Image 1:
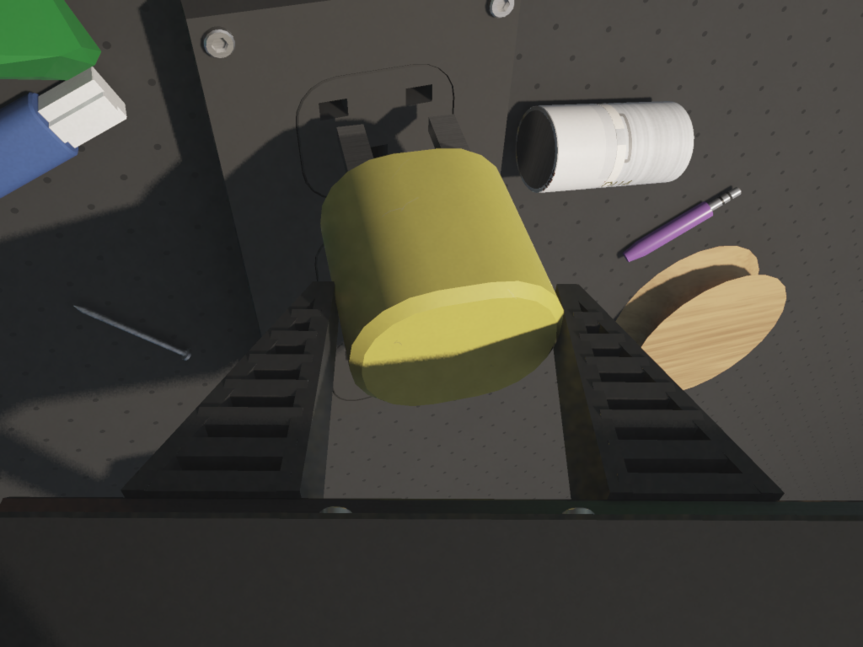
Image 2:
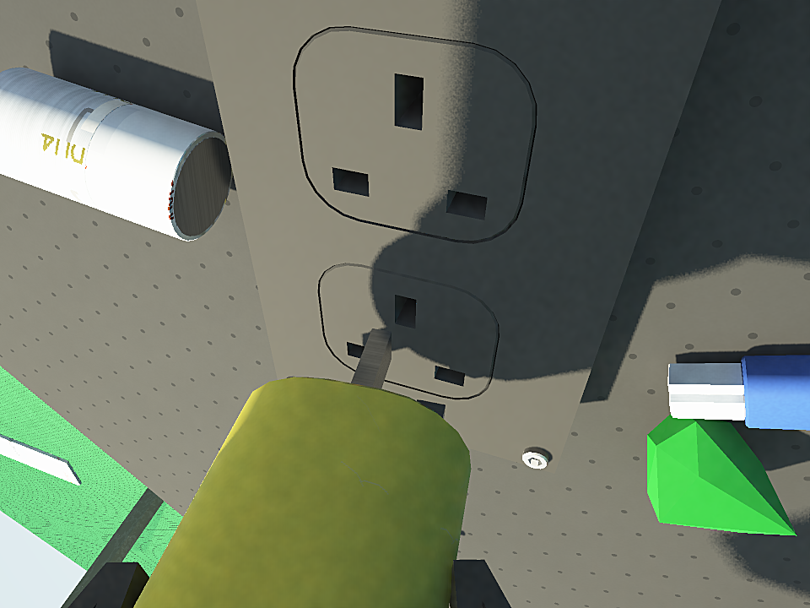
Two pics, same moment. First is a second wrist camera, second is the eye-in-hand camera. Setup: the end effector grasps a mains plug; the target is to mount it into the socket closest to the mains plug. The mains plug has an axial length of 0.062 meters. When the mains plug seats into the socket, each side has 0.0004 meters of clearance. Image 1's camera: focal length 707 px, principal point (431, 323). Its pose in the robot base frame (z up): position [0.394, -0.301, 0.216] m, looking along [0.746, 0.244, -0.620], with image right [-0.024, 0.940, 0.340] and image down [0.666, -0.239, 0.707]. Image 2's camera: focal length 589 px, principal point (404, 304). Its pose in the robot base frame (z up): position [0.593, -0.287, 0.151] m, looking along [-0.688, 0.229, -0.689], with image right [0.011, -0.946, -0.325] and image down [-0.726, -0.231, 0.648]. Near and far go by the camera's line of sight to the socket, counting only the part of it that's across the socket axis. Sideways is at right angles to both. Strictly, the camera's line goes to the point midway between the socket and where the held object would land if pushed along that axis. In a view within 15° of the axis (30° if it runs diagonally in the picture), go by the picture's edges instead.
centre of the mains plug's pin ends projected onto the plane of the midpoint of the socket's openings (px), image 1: (383, 135)
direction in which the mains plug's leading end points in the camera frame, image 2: [0.22, -0.64, 0.74]
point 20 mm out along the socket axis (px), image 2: (372, 404)
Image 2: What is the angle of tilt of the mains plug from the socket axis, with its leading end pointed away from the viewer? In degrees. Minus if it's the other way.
4
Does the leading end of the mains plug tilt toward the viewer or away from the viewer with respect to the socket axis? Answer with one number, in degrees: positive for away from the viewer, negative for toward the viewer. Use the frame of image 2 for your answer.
4
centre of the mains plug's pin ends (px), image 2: (382, 367)
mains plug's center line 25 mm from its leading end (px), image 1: (418, 226)
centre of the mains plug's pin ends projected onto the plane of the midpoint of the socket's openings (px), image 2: (399, 333)
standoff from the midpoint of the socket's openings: 11 mm
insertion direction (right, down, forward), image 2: [0.33, -0.65, 0.69]
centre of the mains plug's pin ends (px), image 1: (395, 158)
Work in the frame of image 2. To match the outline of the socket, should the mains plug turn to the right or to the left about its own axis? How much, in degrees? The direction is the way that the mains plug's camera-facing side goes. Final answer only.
0°
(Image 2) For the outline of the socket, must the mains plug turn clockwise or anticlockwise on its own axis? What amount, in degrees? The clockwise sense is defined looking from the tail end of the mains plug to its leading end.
0°
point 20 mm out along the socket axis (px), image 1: (402, 180)
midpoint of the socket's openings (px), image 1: (378, 135)
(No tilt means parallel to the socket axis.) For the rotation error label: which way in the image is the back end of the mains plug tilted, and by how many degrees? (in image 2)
Right, 5°
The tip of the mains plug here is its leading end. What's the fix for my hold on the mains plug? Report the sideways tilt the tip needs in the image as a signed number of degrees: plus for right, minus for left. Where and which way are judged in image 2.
5°
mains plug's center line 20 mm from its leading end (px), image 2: (356, 444)
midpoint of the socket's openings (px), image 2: (404, 336)
